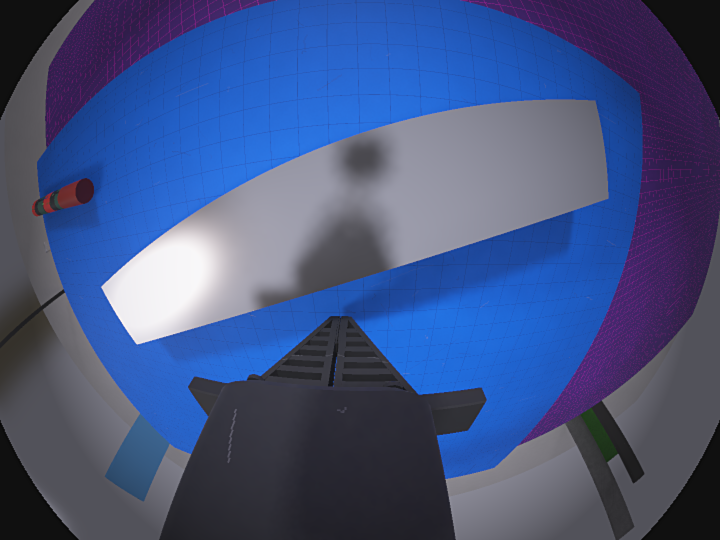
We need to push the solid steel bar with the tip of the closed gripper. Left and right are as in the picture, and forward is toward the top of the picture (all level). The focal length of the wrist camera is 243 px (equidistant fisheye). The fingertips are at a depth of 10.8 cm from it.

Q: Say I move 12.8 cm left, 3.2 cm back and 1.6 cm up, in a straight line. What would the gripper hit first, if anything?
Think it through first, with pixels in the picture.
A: Path of the gripper's tip: (341, 323) to (149, 360)
Height above the table: 0.4 cm to 2.1 cm
Nothing is in the way.
Answer: Nothing

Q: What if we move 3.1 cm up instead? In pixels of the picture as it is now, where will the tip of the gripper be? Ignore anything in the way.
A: (334, 374)
